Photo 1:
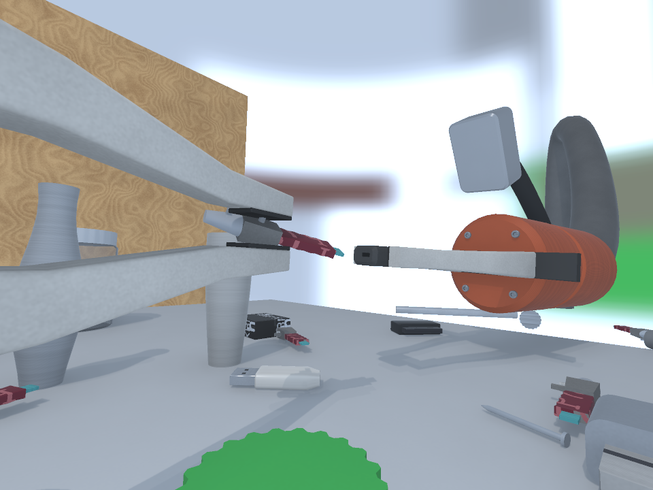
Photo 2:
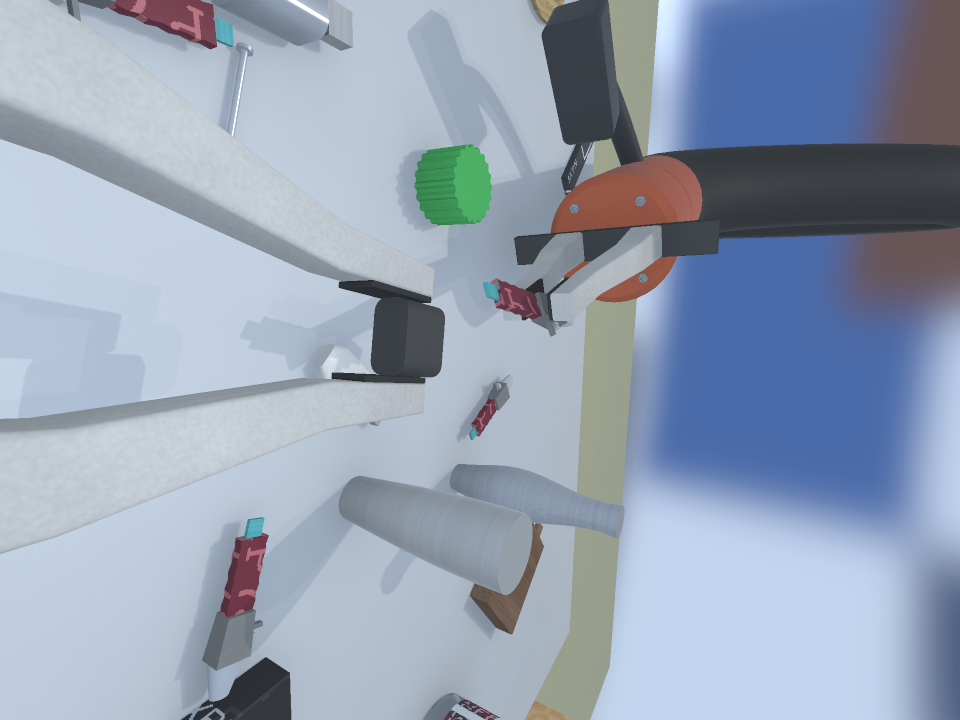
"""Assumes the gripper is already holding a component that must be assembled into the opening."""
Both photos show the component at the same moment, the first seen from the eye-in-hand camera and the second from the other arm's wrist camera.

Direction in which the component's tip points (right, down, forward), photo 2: [-0.63, -0.10, -0.77]

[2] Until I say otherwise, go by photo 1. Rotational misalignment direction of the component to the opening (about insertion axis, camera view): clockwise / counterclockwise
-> clockwise

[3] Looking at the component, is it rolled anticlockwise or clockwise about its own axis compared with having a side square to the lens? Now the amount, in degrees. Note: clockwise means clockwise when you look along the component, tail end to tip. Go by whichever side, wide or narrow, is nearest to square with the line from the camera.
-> Unclear from this view: probably between 47 degrees clockwise and 13 degrees clockwise. I'd look again from closer, or from another side.

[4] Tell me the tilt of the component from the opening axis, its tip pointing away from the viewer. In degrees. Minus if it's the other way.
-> -2

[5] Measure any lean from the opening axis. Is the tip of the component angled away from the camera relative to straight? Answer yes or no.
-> no
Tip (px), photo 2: [485, 289]
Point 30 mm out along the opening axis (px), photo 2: [487, 343]
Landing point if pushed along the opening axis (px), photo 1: [389, 255]
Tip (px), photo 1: [341, 252]
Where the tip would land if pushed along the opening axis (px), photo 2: [437, 270]

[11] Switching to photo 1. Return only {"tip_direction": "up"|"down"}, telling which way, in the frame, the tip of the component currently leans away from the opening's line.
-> {"tip_direction": "down"}

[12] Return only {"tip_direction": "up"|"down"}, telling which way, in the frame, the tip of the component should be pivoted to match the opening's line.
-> {"tip_direction": "up"}
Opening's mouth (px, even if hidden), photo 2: [432, 333]

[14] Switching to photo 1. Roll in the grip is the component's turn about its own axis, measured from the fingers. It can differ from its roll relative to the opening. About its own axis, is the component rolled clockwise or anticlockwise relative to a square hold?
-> Clockwise
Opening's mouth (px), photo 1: [365, 254]
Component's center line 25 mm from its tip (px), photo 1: [285, 237]

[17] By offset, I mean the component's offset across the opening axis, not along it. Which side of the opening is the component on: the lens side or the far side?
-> the lens side

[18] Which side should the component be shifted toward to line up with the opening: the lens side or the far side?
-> the far side
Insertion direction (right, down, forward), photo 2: [-0.49, -0.06, -0.87]

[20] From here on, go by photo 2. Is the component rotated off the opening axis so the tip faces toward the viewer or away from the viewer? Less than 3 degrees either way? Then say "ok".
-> Away

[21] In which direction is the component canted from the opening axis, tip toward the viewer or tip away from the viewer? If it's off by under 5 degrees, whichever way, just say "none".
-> Away
